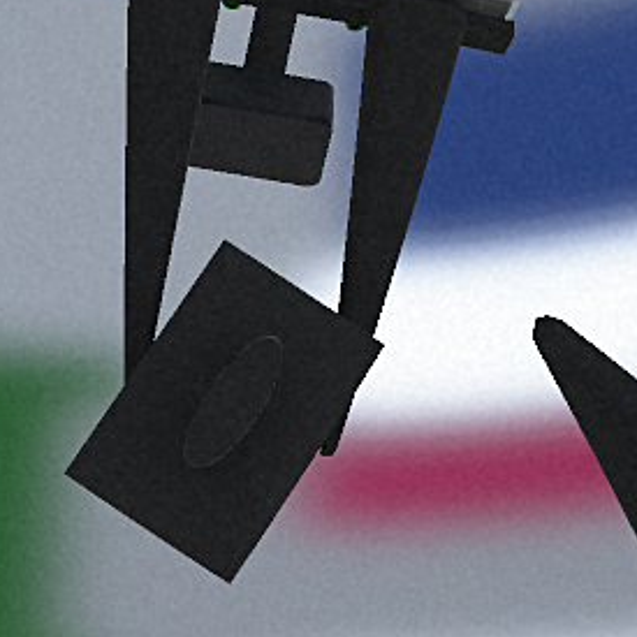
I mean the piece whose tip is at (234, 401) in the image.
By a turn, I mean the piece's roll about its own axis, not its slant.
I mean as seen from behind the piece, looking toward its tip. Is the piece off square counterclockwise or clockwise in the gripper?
Counterclockwise
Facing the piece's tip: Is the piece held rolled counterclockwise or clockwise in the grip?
Clockwise
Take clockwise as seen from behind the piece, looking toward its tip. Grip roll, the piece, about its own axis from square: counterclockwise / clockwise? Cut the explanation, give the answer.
Counterclockwise
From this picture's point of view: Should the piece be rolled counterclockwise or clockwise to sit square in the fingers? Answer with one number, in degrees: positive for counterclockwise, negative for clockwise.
24.0
